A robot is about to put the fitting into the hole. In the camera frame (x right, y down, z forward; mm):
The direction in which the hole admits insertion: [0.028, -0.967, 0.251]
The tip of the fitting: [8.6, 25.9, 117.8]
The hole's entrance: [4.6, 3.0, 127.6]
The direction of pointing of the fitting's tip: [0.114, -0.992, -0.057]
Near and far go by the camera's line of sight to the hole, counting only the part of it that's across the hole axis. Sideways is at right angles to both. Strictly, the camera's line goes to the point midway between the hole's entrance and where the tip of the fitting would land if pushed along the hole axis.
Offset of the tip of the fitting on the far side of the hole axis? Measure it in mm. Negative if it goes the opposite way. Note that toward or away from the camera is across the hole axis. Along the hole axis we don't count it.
-3.5

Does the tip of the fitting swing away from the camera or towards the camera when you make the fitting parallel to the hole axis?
Away

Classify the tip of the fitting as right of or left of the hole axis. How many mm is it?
Right, 4.9 mm

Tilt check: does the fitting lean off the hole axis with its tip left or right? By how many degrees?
Right, 6°
